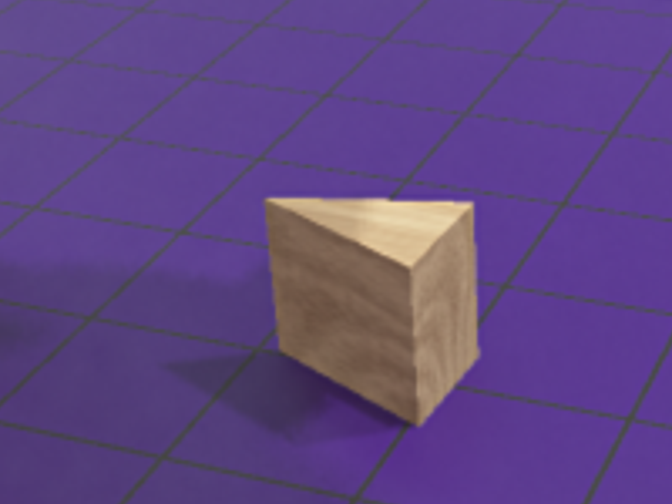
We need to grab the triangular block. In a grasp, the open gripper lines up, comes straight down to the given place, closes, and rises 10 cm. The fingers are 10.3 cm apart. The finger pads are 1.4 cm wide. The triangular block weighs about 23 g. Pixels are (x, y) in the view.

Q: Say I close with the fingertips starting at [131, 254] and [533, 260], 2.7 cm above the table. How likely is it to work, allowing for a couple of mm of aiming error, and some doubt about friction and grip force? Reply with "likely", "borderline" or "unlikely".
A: borderline
